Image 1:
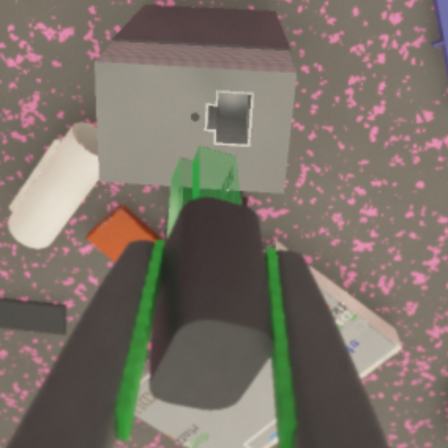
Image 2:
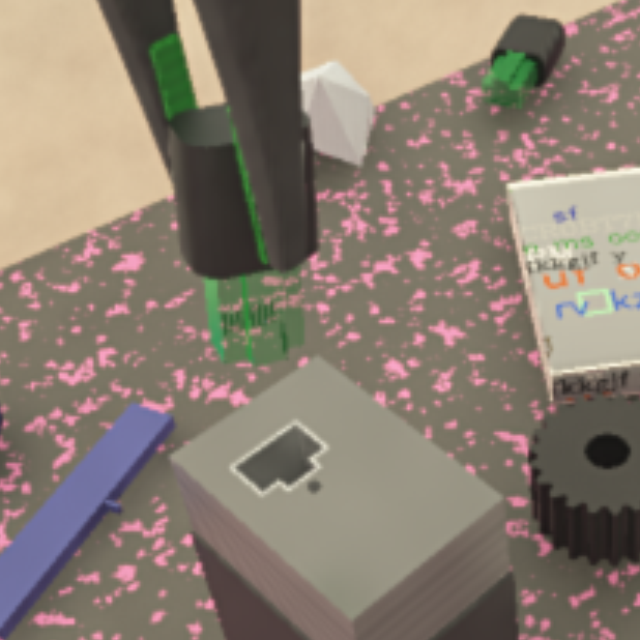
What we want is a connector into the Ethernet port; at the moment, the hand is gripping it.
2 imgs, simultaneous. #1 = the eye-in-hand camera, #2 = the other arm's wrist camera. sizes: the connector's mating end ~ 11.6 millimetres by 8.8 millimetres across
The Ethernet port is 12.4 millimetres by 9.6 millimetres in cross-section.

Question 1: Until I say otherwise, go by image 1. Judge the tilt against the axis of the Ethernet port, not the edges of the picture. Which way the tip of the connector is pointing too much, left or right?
It points too much to the left.
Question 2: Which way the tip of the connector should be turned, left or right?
It should be turned to the right.
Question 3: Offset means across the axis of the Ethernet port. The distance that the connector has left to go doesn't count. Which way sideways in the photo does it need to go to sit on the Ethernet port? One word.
right
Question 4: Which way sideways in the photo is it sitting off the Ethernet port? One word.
left
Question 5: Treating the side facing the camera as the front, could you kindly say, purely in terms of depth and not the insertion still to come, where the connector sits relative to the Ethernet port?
In front of it
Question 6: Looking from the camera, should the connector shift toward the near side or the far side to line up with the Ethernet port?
Far side
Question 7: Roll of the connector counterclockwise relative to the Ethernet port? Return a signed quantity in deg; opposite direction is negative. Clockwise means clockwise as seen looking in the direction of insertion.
-18
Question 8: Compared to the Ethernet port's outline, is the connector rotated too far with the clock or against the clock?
with
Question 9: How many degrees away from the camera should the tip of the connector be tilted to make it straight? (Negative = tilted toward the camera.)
10°
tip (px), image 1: (206, 175)
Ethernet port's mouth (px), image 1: (233, 119)
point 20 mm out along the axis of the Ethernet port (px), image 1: (232, 159)
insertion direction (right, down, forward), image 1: [0.06, -0.35, 0.94]
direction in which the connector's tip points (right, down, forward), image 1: [0.00, -0.52, 0.86]
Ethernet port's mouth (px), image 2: (279, 457)
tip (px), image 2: (257, 343)
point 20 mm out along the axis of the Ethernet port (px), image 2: (257, 369)
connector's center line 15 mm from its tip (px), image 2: (250, 251)
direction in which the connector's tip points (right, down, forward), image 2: [-0.04, 0.83, 0.56]
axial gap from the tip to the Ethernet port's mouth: 29.6 mm
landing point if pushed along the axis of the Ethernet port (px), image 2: (290, 478)
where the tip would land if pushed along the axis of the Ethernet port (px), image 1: (213, 111)
